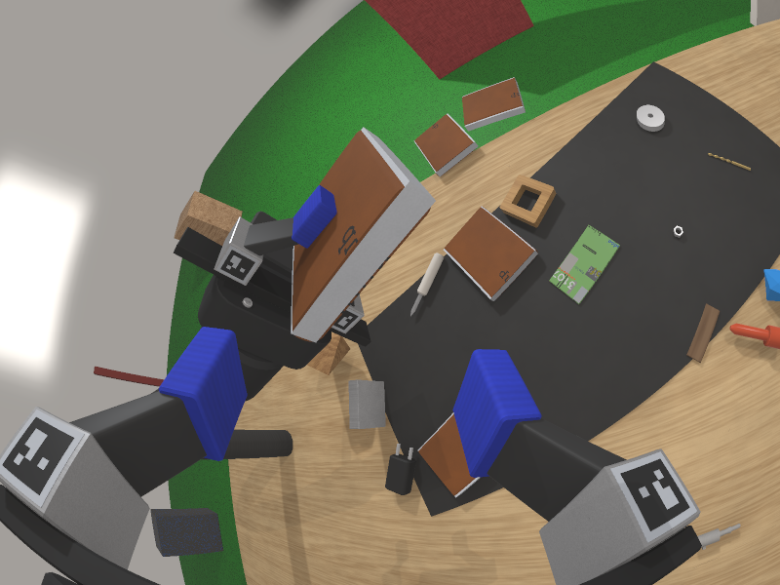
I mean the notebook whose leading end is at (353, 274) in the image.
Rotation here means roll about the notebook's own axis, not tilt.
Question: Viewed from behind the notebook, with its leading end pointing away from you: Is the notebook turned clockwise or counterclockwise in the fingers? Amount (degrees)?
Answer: Clockwise, 5°
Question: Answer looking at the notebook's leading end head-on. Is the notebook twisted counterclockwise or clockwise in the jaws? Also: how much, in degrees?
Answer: Counterclockwise, 5°
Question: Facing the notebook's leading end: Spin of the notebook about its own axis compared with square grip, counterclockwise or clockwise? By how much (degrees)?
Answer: Counterclockwise, 5°
